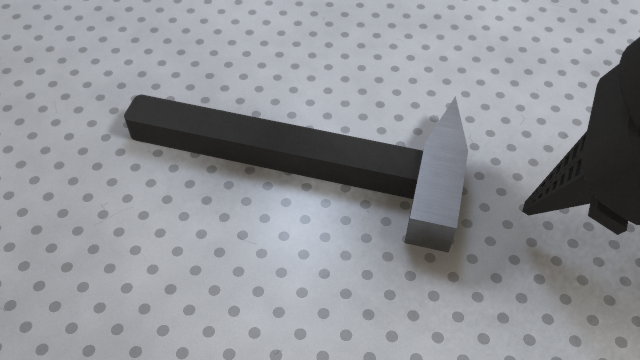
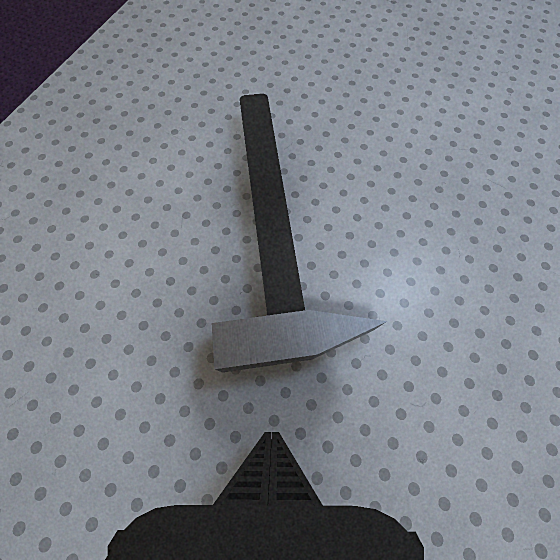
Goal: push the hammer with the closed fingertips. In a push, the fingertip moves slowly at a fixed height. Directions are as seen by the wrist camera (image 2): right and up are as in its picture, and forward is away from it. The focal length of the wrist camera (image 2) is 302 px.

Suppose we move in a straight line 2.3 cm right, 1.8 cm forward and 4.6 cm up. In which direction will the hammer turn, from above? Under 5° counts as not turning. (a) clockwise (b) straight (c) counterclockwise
c
